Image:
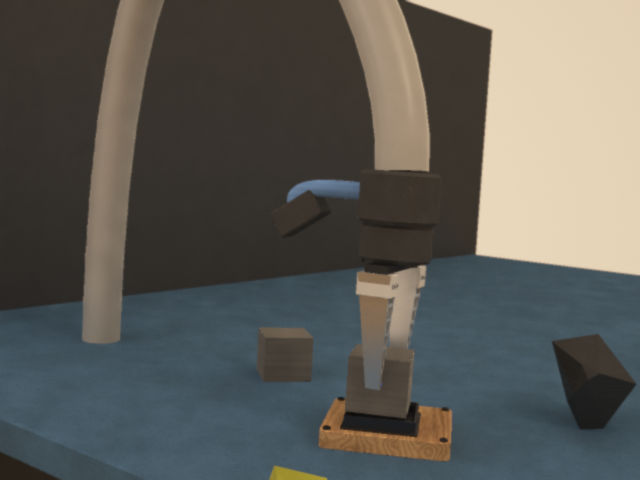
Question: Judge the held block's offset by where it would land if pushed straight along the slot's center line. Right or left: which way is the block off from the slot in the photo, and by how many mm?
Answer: Left, 4 mm
